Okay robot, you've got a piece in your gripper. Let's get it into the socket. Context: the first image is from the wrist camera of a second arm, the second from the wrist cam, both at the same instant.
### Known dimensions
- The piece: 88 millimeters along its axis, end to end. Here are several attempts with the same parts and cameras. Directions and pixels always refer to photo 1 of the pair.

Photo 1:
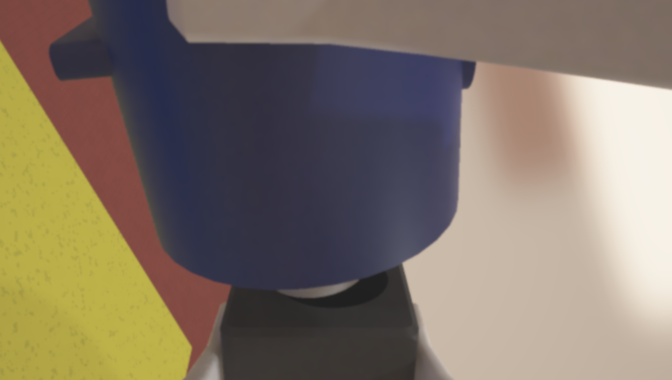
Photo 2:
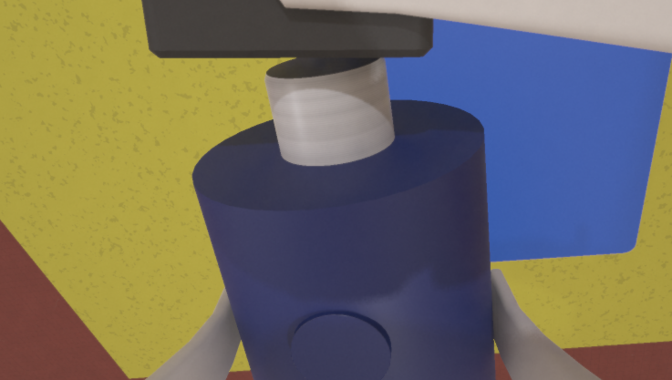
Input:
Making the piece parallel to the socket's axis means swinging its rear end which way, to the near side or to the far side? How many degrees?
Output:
far side, 7°
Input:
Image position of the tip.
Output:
(315, 264)
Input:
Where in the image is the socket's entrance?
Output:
(331, 276)
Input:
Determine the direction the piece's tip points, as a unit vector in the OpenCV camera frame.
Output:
[0.09, 0.84, 0.53]

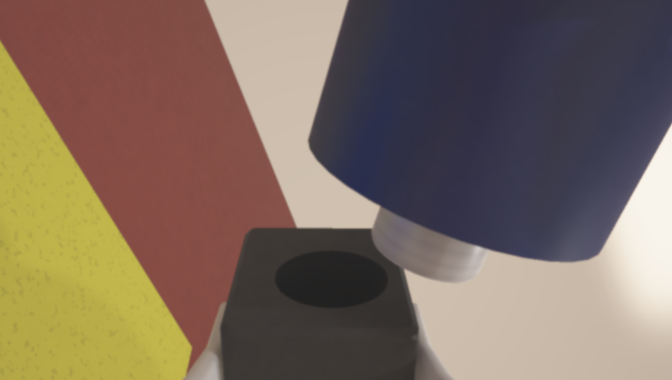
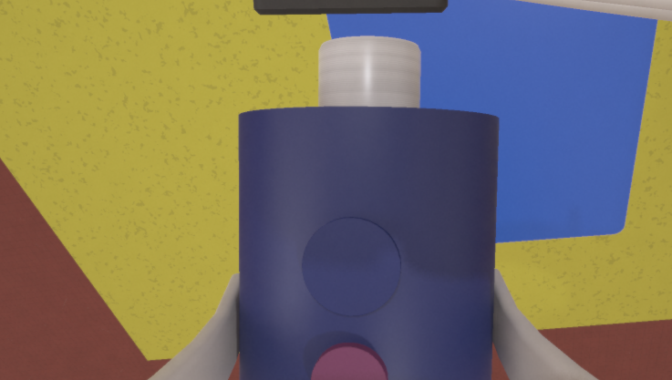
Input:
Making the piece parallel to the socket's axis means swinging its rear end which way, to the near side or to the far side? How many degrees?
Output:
near side, 2°
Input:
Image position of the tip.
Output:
(423, 252)
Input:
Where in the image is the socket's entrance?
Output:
(331, 276)
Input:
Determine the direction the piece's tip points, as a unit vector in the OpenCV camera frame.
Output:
[-0.28, 0.87, 0.41]
